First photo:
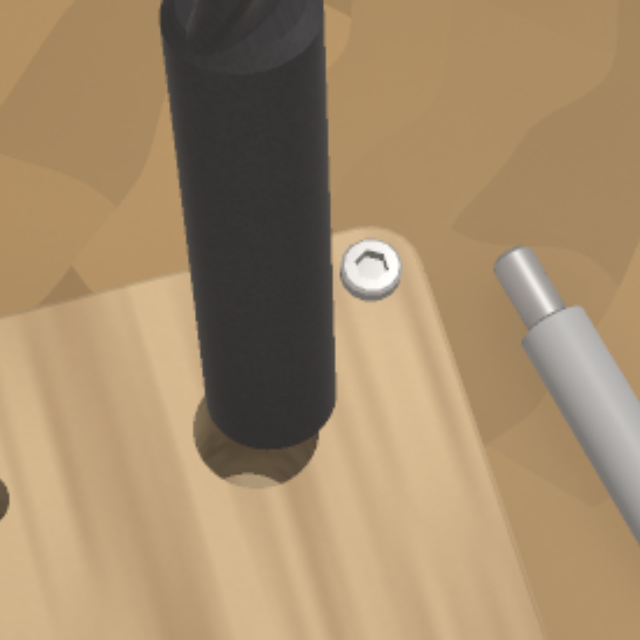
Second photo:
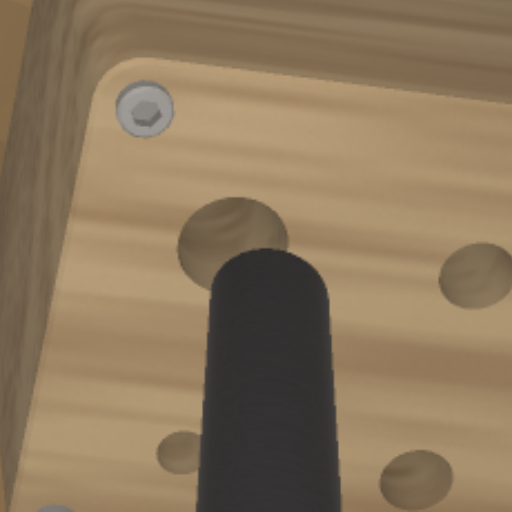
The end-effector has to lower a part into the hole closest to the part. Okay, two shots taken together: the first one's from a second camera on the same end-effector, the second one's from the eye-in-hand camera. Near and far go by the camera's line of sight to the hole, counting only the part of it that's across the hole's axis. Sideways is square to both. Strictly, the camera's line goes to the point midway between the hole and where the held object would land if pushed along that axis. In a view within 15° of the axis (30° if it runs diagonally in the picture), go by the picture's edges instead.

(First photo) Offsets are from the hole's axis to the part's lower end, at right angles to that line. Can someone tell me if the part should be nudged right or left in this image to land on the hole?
It should be nudged left.

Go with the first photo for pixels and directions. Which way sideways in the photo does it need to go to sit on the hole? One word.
left

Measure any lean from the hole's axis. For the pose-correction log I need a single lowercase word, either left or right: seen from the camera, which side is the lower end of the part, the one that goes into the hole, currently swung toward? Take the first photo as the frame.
right

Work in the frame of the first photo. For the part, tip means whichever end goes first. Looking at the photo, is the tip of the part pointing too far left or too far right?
It's pointing too far right.

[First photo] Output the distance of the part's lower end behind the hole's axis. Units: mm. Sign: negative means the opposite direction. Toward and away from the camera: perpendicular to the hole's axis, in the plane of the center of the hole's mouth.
-1.3

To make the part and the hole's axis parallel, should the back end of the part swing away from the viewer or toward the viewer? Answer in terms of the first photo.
toward

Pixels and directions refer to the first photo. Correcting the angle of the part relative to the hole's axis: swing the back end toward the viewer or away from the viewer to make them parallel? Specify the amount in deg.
toward, 11.3°
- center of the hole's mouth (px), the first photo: (256, 429)
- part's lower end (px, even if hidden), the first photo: (271, 402)
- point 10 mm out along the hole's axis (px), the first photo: (259, 389)
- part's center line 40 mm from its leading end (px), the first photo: (249, 114)
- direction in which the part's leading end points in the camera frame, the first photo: [0.08, 0.49, 0.87]
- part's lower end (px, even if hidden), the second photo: (269, 293)
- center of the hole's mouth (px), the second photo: (232, 245)
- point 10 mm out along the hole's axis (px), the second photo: (251, 295)
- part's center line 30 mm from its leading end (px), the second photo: (268, 472)
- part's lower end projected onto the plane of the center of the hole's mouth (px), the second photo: (248, 242)
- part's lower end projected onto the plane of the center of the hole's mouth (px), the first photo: (267, 442)
